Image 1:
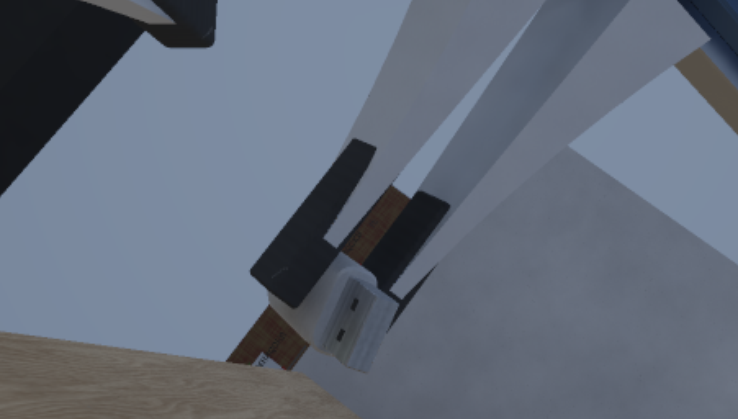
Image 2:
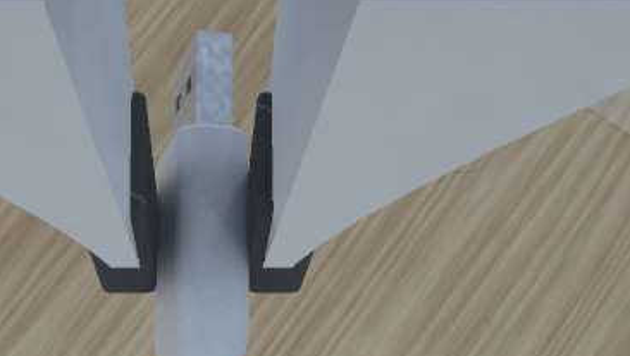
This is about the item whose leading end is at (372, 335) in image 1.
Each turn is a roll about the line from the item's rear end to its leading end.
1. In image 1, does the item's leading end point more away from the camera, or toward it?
toward
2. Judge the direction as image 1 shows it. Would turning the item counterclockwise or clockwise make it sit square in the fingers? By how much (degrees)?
clockwise, 14°
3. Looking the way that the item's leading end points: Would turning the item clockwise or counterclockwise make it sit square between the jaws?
counterclockwise
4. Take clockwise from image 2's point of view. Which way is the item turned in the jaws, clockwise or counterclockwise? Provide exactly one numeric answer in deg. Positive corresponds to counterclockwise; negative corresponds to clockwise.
-14
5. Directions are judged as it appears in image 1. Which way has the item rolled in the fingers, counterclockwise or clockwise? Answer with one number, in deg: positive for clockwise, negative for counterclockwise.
-14
